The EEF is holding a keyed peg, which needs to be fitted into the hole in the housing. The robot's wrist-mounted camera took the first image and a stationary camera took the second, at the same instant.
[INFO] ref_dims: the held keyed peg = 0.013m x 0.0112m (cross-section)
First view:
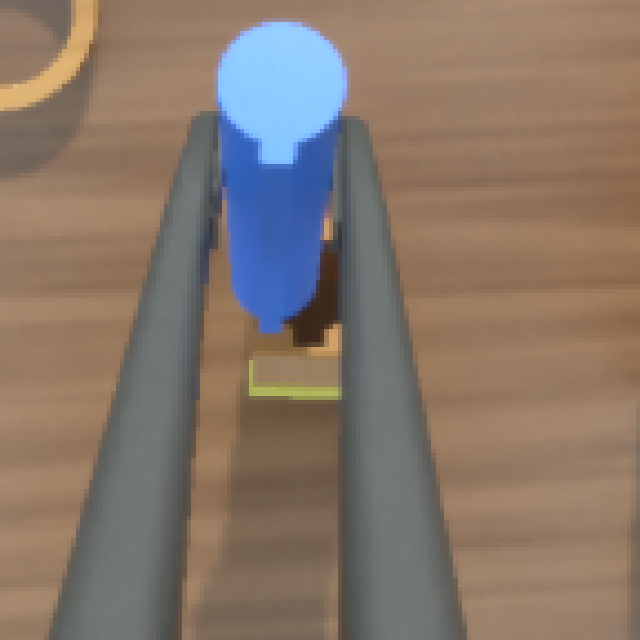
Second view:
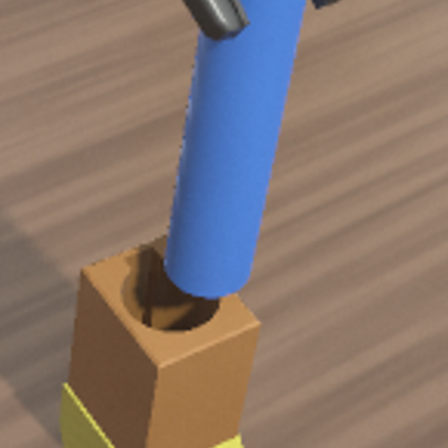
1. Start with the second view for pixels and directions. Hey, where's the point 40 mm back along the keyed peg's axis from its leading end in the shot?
(247, 41)

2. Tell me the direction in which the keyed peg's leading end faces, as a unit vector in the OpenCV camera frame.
[-0.27, 0.68, 0.68]

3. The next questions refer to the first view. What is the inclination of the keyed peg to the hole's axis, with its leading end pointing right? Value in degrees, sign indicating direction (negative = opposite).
-0.3

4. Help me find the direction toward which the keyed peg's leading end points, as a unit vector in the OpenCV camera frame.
[-0.06, 0.38, 0.92]

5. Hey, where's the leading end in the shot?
(274, 276)

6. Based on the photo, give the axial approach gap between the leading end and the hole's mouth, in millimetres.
3.3 mm

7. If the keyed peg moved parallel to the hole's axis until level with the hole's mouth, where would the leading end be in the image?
(273, 281)

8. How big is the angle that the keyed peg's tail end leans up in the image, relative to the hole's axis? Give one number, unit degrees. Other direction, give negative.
0.4

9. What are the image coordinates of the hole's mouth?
(311, 284)

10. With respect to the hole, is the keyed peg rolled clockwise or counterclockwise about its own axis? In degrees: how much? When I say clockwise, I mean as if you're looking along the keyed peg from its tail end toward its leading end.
Clockwise, 0.7°

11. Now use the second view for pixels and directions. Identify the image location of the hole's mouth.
(171, 294)

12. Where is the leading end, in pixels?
(207, 264)

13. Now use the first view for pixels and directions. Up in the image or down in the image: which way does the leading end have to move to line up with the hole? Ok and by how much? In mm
Down, 0.3 mm

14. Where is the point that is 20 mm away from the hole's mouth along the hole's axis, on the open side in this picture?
(315, 250)

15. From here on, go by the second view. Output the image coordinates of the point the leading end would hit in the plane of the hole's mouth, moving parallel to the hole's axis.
(204, 281)

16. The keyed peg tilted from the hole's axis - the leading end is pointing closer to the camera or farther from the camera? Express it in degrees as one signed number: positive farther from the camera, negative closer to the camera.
0.5
